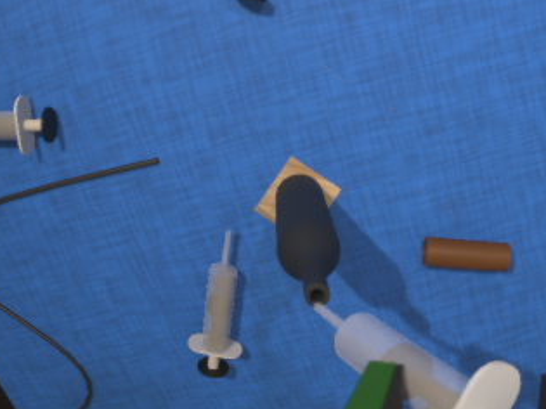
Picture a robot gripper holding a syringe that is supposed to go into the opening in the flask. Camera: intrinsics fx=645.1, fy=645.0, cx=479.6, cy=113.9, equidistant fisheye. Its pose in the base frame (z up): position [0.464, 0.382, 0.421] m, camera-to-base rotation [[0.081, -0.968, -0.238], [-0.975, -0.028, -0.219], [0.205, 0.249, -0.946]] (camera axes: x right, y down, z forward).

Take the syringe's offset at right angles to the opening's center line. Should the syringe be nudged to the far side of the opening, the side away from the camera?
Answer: No
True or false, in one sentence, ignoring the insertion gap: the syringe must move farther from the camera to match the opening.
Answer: False, it must not move farther from the camera.
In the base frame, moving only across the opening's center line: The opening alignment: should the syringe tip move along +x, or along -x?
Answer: +x
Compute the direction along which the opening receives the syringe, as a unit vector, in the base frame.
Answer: [-0.14, 0.10, -0.98]
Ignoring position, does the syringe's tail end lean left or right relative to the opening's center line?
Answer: right
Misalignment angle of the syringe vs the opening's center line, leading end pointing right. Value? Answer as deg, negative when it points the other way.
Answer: -24
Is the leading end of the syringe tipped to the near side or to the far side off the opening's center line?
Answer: near side
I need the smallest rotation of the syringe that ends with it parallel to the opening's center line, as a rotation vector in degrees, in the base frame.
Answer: [-24, 2, 4]
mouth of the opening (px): (317, 295)
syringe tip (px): (317, 306)
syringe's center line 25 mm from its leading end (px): (361, 340)
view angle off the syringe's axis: 37°
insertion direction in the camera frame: [-0.31, -0.11, 0.95]
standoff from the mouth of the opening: 5 mm
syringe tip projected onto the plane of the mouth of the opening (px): (316, 301)
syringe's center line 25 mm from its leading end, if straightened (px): (325, 342)
